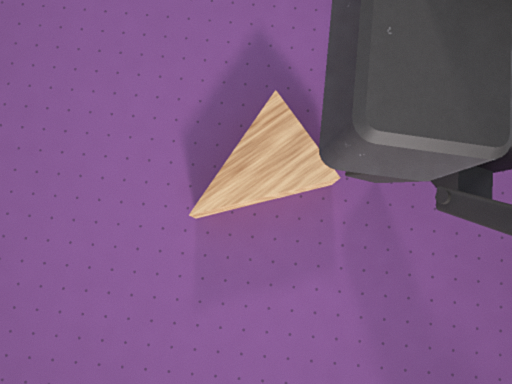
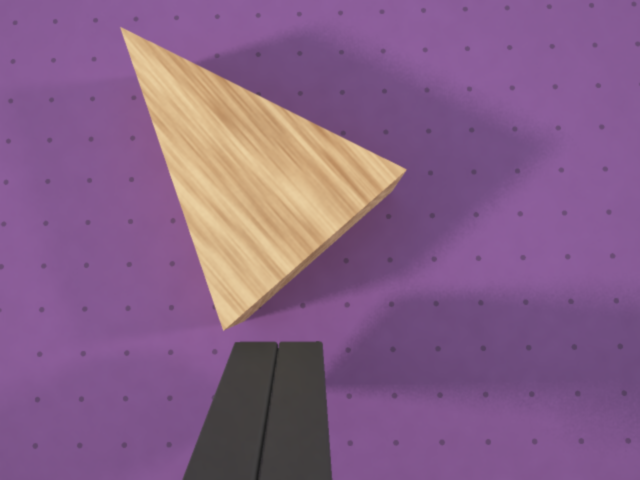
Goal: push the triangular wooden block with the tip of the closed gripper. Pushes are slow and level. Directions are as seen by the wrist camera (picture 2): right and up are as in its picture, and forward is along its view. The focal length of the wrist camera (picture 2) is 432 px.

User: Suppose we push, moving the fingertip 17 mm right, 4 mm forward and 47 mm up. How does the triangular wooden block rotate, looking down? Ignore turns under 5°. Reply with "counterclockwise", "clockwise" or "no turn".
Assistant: counterclockwise

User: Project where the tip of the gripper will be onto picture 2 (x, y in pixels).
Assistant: (362, 146)

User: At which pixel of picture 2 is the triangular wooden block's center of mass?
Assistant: (256, 183)

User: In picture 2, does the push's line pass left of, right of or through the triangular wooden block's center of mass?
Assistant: Right of it
